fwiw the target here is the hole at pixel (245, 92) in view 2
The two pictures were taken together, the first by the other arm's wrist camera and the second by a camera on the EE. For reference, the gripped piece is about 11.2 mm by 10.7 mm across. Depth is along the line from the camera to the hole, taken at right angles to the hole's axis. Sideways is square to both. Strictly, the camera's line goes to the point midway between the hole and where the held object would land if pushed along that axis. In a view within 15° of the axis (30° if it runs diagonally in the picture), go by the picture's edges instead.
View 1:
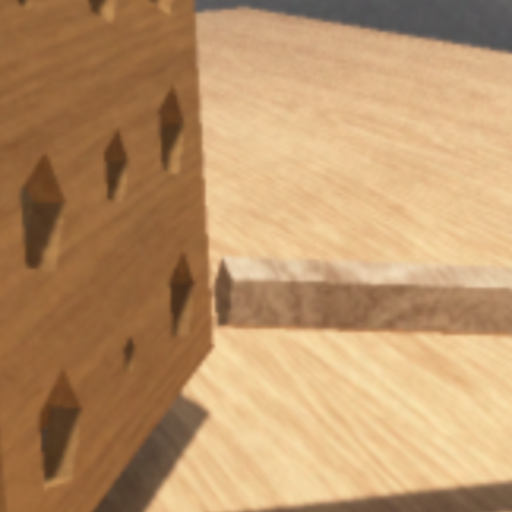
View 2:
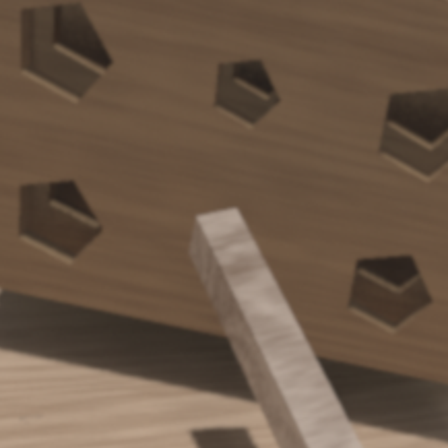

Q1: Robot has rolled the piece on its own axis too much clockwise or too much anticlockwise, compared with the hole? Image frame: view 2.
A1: clockwise

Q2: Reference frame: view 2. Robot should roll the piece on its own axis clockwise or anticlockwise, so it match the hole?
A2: anticlockwise

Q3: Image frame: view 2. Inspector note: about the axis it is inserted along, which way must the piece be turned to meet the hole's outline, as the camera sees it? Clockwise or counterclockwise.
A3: counterclockwise

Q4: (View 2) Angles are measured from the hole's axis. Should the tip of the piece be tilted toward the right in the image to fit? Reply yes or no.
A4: yes

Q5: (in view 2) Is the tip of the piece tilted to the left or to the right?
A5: The tip is tilted to the left.

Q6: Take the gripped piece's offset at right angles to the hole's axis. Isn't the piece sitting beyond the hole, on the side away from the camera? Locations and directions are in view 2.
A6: Yes
